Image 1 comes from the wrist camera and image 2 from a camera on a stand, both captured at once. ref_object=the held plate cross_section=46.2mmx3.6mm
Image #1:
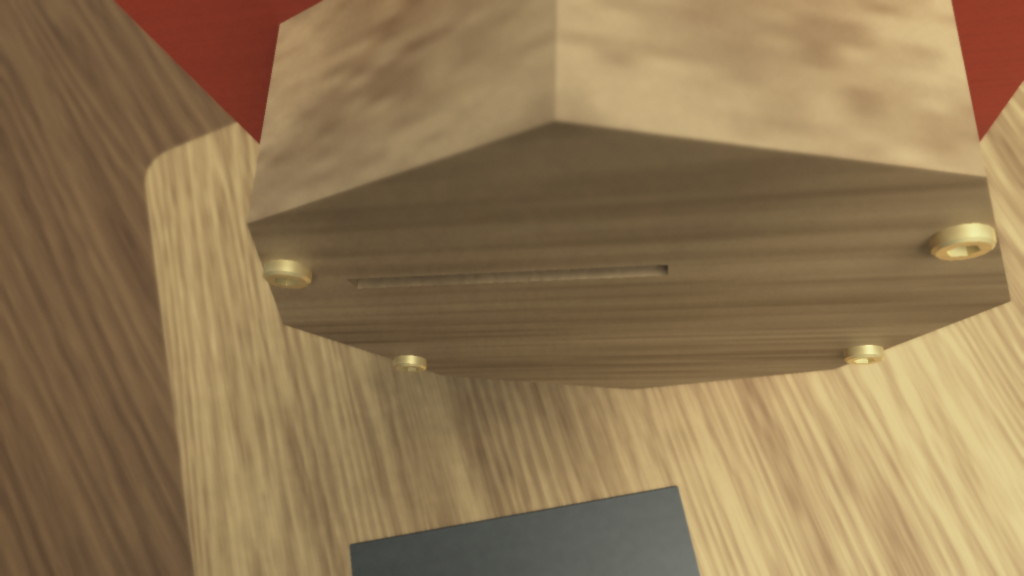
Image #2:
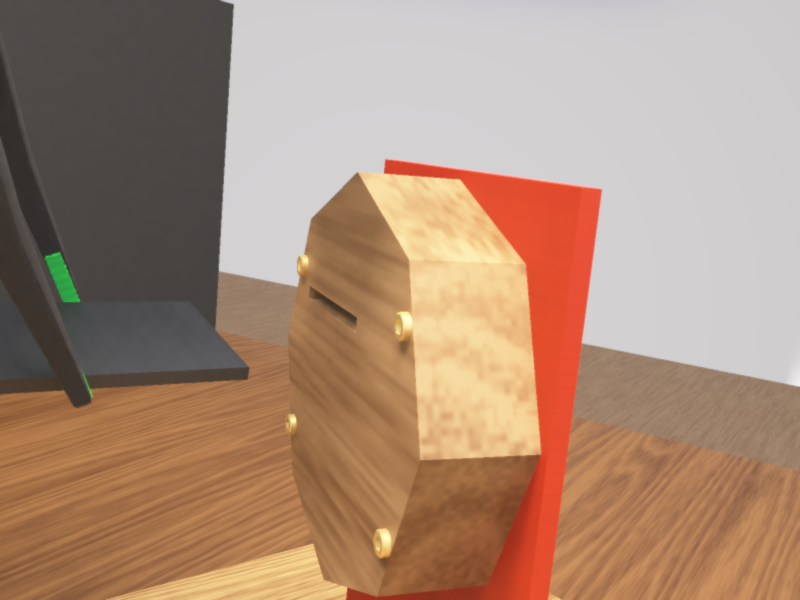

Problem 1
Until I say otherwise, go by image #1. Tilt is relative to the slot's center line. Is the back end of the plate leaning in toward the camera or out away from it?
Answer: toward
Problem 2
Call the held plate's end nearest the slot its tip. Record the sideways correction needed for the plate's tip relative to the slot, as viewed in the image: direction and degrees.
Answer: Right, 11°
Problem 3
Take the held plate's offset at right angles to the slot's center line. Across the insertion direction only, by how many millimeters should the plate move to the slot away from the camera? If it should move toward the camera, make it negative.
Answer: -9 mm
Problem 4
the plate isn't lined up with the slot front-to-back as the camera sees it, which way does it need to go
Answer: forward, toward the camera
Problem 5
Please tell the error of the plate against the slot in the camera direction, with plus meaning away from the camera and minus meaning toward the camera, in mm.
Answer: +9 mm
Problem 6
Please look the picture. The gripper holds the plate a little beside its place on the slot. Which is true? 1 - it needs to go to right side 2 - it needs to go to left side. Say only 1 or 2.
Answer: 2
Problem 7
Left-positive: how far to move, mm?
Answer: 3 mm
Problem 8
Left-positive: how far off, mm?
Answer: -3 mm
